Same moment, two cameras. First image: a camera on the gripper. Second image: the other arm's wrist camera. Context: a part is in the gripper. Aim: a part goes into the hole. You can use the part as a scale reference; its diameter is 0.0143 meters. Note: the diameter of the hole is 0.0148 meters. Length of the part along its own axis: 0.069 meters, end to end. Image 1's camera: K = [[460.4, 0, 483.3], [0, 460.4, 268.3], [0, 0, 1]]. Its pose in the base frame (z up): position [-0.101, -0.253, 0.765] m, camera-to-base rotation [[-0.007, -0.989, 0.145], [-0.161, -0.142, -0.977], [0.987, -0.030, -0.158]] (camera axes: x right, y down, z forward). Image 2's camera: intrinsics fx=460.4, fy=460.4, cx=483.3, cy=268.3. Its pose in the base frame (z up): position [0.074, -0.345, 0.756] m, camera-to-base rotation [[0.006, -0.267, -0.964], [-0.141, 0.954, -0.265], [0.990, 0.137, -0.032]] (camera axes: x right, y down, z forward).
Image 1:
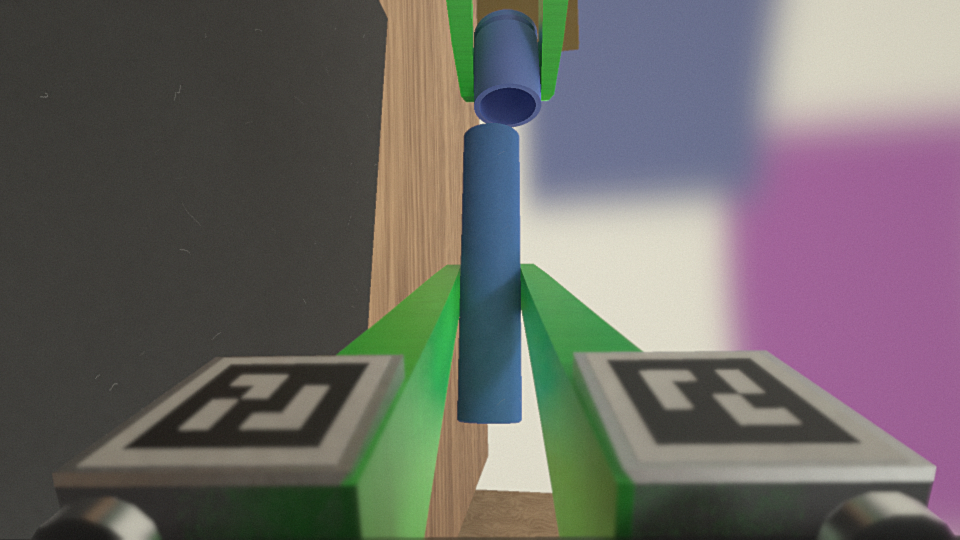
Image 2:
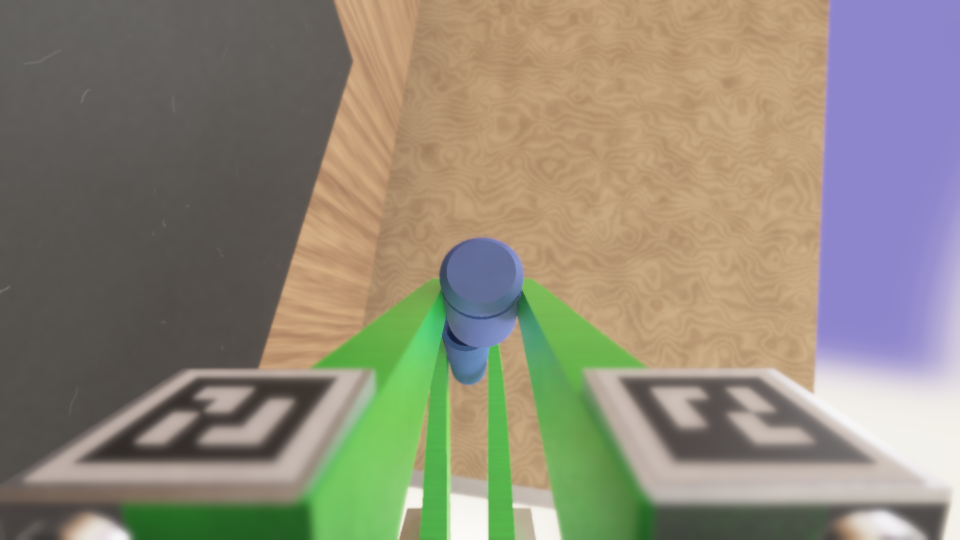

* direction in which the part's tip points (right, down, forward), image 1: [0.01, -0.97, 0.25]
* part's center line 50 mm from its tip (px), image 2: (468, 359)
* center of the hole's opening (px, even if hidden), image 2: (481, 314)
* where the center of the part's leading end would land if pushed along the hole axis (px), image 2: (464, 313)
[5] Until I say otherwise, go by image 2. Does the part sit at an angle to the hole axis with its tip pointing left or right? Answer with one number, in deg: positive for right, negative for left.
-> +1
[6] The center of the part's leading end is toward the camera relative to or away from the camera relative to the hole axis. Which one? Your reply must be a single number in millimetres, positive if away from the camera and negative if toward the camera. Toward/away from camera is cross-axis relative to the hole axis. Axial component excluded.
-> +0.5
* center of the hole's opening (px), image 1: (507, 107)
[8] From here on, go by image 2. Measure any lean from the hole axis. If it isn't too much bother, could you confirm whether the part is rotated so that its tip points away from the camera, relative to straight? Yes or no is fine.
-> No
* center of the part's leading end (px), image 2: (466, 325)
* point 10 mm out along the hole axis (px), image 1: (508, 139)
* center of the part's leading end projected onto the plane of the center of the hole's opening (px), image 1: (491, 108)
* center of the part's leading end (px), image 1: (491, 138)
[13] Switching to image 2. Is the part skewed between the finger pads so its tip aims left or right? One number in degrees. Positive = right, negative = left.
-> +1
